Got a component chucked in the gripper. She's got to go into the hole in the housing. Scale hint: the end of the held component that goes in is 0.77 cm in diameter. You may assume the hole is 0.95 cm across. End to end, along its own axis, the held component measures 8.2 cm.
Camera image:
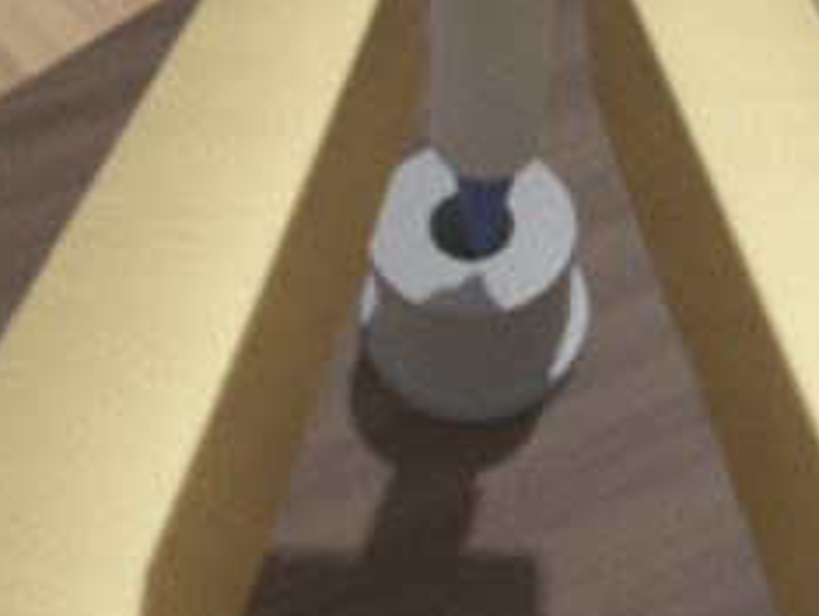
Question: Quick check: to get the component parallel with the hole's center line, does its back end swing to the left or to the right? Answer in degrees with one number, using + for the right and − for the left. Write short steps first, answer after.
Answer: Tip at (480, 252)
30 mm back along its center line: (489, 62)
If it were straight, that would be at (475, 86)
The difference has a component of 15.3 px to the right
At about 10.91 px/mm, that's 15.3 / 10.91 = 1.4 mm
Its back end leans asin(1.4 / 30) = 3° that way, so its tip points to the left
Answer: -3

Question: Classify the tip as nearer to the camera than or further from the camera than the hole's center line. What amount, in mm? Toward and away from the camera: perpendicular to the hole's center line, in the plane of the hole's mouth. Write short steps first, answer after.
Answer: Tip at (480, 252), hole at (471, 225)
Gap along the axis ≈ 3.2 mm
Pushed straight in, it lands at (481, 267)
Its miss has a component of 42.7 px nearer to the camera
Scale that way ≈ 7.79 px/mm
Offset = 42.7 / 7.79 = 5.5 mm
Answer: 5.5 mm nearer

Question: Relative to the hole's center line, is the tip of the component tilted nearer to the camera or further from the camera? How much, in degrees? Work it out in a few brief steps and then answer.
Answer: Tip at (480, 252)
30 mm back along its center line: (489, 62)
If it were straight, that would be at (475, 86)
The difference has a component of 24.0 px further from the camera
At about 8.62 px/mm, that's 24.0 / 8.62 = 2.8 mm
Its back end leans asin(2.8 / 30) = 5° that way, so its tip points nearer to the camera
Answer: 5° nearer

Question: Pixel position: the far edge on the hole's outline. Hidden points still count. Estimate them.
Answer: (469, 189)

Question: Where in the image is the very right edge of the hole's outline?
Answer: (514, 223)

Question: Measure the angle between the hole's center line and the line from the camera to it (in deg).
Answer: 32

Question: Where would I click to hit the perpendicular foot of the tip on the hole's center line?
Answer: (470, 209)

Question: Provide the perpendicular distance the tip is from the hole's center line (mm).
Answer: 5.6
